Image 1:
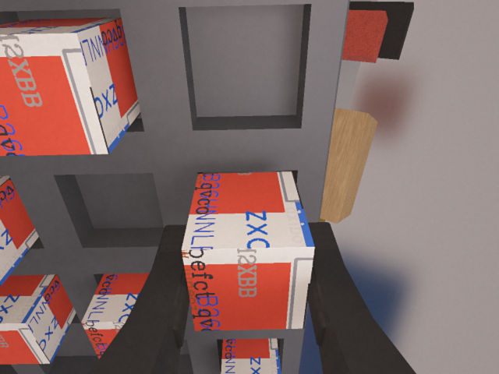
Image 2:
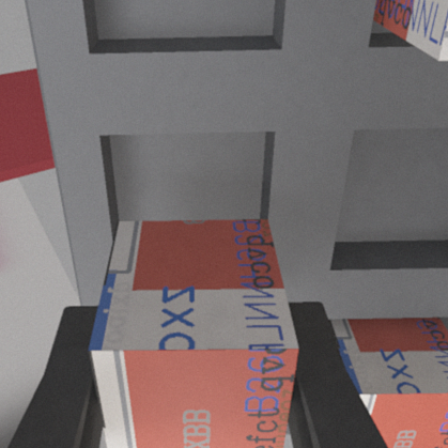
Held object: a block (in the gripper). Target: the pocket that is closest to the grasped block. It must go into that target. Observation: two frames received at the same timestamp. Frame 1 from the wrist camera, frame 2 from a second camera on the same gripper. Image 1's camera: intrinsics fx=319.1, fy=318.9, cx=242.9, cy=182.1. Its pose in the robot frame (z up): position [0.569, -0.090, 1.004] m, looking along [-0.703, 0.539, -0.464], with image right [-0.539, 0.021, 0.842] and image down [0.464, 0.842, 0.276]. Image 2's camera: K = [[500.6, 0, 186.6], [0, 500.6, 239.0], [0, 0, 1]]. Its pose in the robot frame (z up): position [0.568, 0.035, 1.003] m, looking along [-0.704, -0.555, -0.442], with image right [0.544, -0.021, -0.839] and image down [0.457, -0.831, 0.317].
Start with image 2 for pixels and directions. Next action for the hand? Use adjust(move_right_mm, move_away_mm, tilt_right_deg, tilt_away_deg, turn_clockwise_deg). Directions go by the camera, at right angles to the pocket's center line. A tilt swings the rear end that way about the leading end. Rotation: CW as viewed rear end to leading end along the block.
adjust(-0.7, -9.2, 1, -1, 0)
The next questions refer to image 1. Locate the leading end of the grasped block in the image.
(246, 210)
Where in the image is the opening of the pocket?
(248, 211)
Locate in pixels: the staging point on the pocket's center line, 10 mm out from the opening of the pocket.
(248, 229)
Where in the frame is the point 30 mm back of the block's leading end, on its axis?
(248, 286)
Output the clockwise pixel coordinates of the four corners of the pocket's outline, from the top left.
(197, 172), (297, 170), (291, 244), (205, 245)
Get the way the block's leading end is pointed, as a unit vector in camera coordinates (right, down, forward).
[-0.01, -0.52, 0.85]
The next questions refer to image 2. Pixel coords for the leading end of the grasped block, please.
(193, 278)
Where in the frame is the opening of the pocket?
(188, 209)
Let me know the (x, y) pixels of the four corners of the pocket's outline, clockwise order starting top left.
(99, 135), (275, 131), (264, 271), (116, 274)
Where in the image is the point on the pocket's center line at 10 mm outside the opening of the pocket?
(189, 235)
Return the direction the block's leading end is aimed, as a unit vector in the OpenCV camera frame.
[0.01, -0.57, 0.82]
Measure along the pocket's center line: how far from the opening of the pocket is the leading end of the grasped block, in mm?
12 mm
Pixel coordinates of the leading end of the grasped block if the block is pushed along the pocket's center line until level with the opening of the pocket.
(192, 245)
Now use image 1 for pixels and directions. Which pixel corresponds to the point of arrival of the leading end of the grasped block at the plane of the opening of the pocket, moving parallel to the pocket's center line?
(245, 190)
